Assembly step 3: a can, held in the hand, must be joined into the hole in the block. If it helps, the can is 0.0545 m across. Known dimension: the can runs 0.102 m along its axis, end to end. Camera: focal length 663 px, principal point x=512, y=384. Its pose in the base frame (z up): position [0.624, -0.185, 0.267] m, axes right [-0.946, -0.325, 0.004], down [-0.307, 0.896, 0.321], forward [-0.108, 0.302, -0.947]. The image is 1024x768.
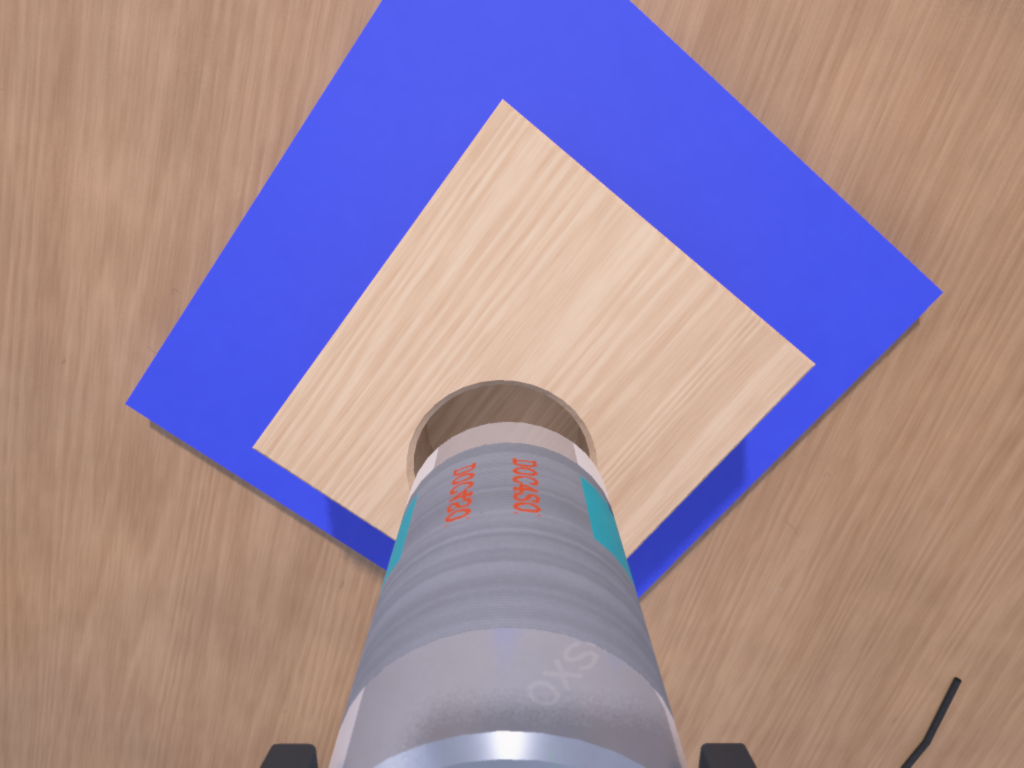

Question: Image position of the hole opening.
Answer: x=501, y=470

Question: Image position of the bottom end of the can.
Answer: x=508, y=511

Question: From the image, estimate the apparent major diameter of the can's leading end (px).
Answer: 184 px

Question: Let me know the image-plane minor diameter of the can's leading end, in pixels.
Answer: 162 px

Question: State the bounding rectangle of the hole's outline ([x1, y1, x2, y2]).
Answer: [412, 386, 590, 547]

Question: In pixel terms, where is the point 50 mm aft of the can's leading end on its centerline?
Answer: x=508, y=635

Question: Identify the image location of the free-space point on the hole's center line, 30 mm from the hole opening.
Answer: x=500, y=520

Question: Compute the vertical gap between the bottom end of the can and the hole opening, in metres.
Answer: 0.0259 m

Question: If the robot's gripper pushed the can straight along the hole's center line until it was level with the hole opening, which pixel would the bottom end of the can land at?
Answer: x=508, y=469

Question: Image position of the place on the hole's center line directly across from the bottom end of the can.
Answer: x=500, y=512

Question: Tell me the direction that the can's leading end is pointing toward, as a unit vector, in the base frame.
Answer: [0.00, 0.00, -1.00]

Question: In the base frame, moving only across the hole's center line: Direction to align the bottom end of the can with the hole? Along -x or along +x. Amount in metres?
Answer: +x, 0.0019 m

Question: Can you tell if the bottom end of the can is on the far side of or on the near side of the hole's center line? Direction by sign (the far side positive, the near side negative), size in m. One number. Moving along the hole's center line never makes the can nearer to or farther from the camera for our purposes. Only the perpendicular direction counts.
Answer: -0.0004

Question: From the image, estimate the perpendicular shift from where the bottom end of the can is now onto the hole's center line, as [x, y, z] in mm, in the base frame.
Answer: [1.9, 1.1, 0.0]

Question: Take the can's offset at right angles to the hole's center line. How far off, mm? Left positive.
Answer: -2.1 mm

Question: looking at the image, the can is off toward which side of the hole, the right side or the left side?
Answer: the right side

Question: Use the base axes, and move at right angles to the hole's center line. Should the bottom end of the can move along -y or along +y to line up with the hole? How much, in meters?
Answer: +y, 0.0011 m
